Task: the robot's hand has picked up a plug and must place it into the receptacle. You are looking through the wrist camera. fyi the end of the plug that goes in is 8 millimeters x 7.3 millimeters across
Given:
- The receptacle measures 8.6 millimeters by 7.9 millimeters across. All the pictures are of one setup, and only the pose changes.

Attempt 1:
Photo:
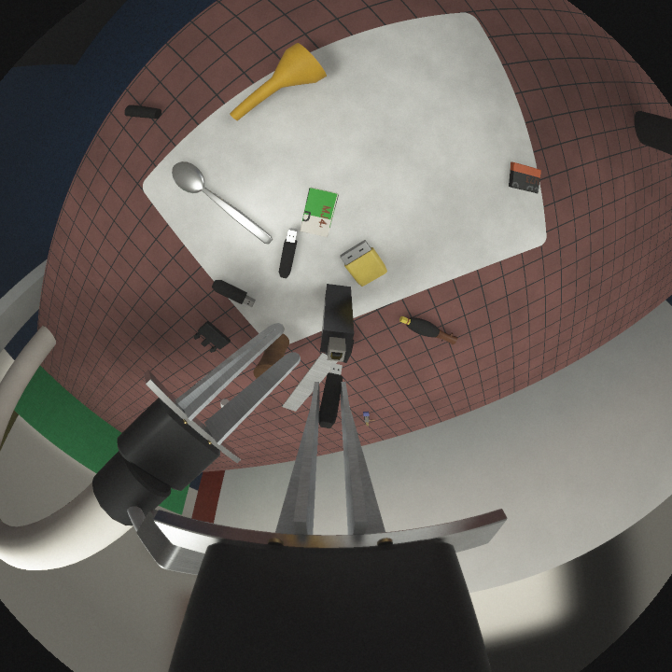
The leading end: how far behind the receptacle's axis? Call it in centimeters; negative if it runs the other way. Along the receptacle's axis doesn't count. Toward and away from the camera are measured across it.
-0.2
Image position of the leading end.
(336, 367)

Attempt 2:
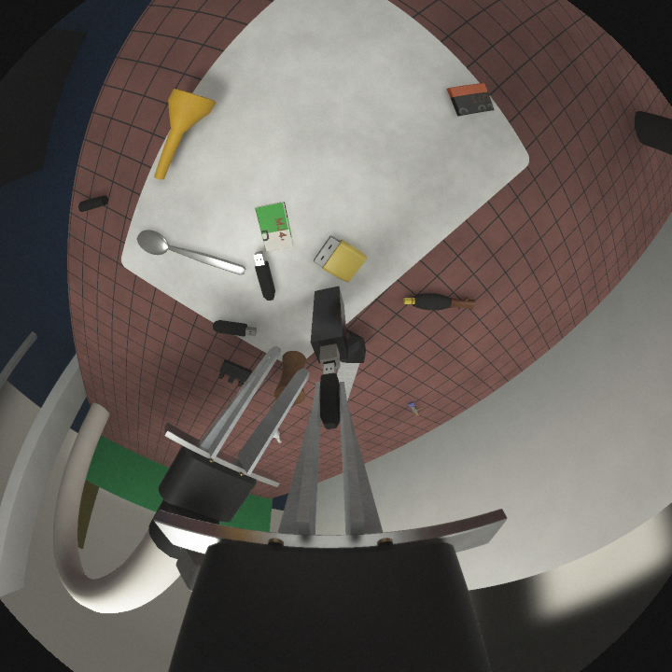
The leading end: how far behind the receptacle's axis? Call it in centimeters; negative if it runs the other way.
0.0
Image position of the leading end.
(329, 366)

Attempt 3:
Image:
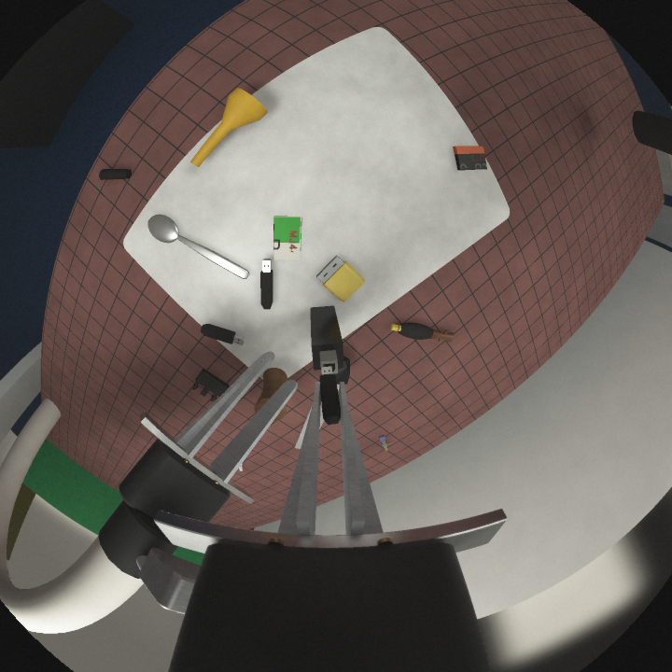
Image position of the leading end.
(326, 370)

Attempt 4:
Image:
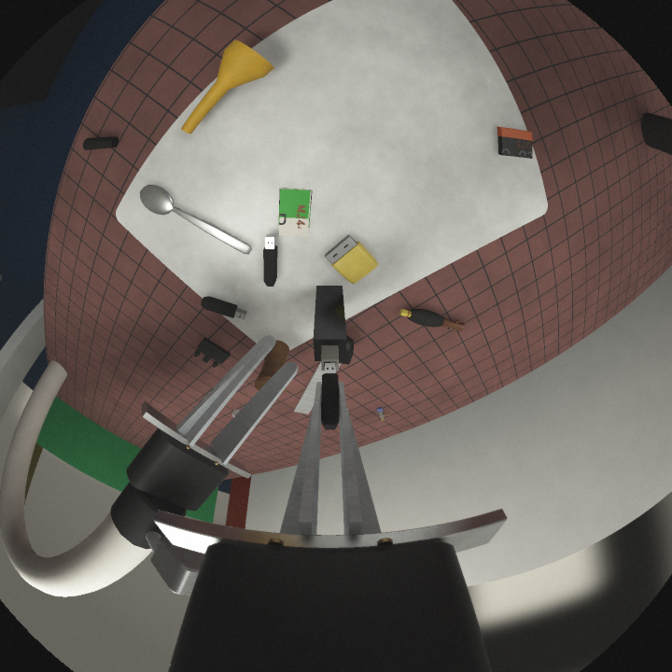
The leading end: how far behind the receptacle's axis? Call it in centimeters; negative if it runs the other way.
0.0
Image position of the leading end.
(330, 365)

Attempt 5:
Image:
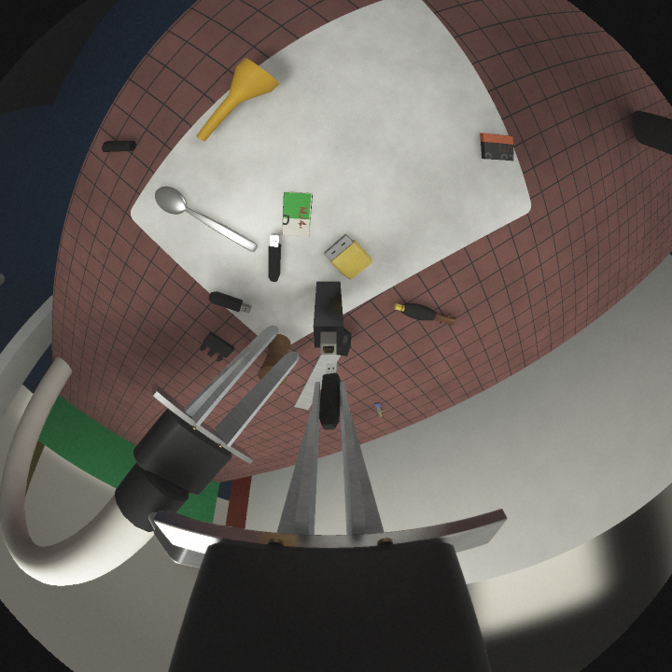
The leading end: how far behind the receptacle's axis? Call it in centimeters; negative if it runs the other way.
-0.4
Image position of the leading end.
(332, 365)

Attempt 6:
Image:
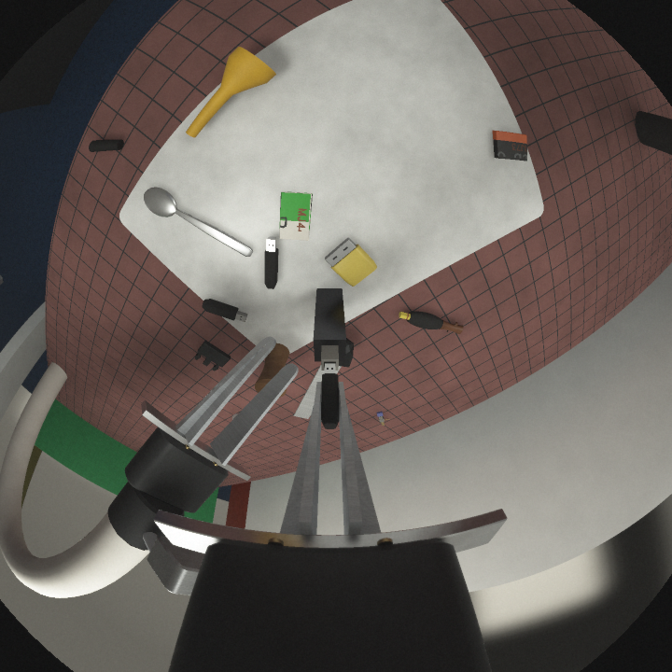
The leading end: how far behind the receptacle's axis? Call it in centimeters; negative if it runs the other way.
0.0
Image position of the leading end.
(329, 366)

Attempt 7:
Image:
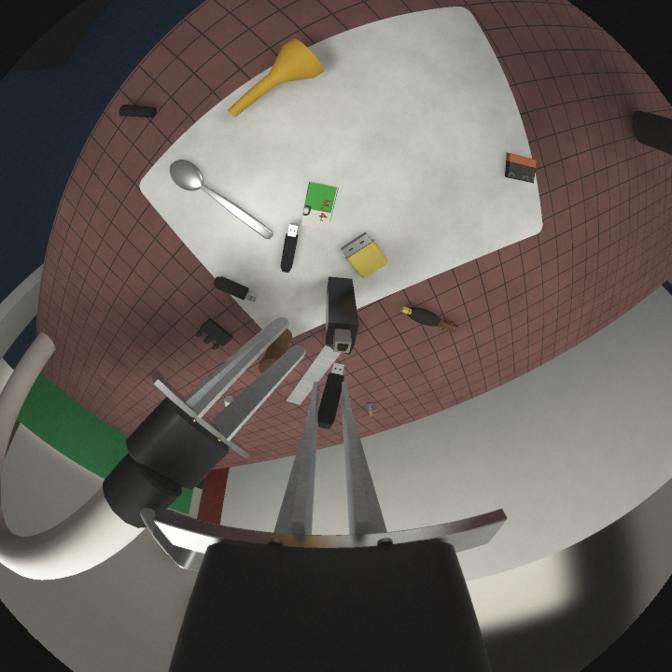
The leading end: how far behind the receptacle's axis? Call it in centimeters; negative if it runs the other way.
0.0
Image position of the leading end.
(338, 366)

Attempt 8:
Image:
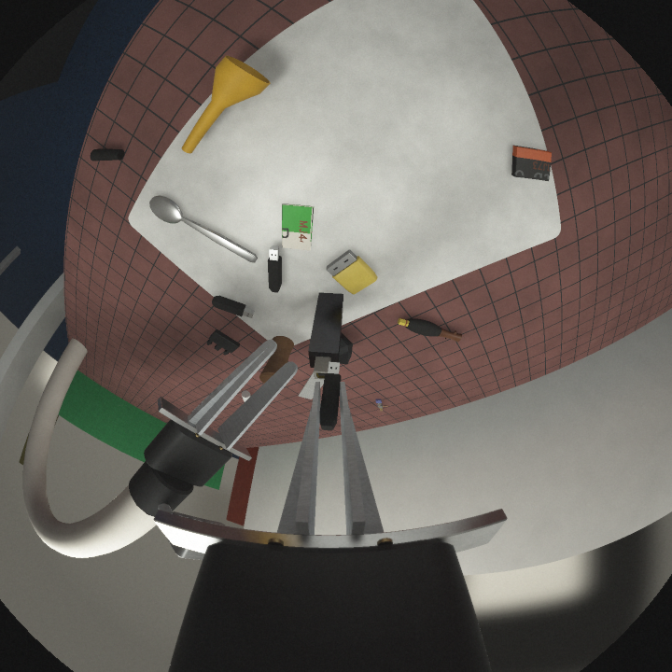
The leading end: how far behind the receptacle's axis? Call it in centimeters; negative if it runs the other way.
-2.6
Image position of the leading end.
(334, 364)
